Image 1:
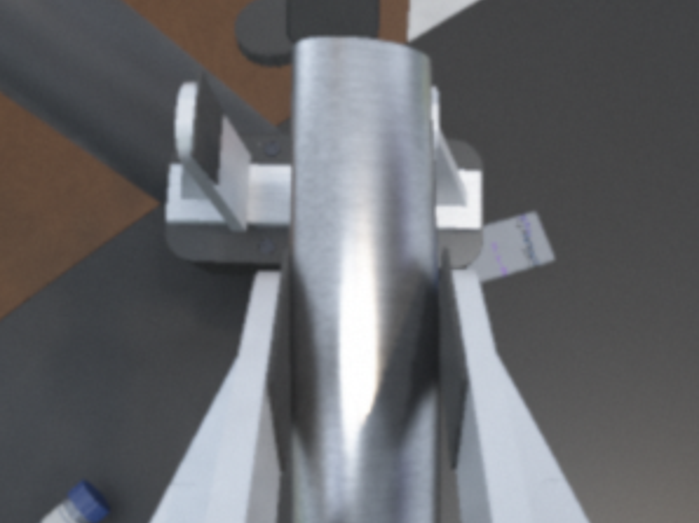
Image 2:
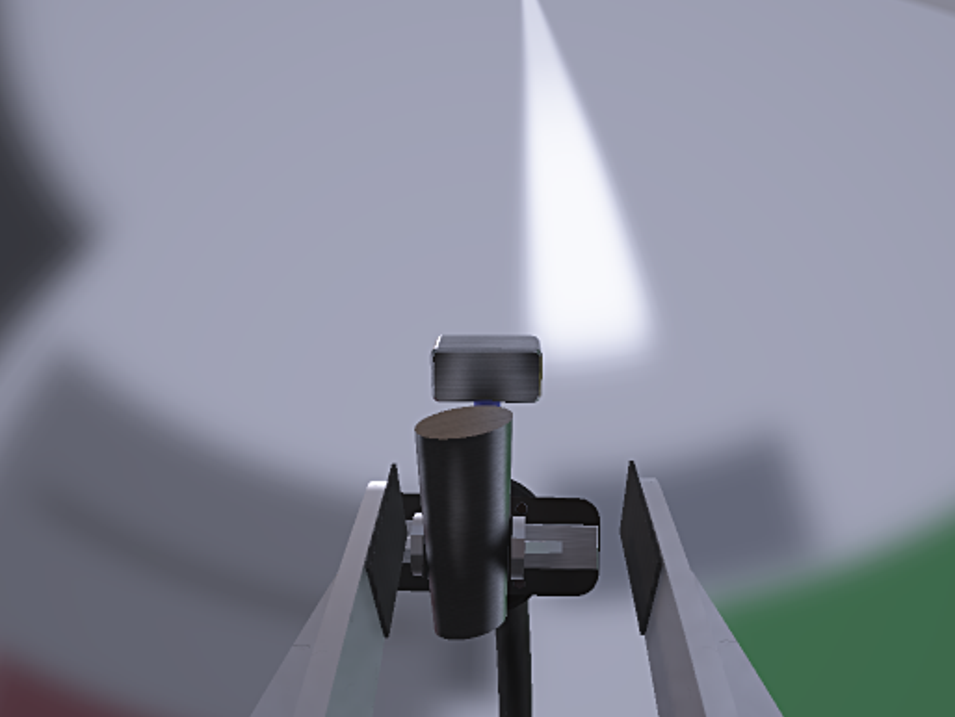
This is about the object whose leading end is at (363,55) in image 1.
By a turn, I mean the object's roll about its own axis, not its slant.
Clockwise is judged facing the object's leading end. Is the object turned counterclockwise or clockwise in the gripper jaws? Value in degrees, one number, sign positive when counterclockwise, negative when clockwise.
22
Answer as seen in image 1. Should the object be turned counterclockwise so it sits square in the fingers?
yes
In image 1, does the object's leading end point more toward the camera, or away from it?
away
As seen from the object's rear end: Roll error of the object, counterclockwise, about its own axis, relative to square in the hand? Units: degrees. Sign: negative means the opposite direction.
-22
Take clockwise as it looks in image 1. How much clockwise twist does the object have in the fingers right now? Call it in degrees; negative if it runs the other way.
22
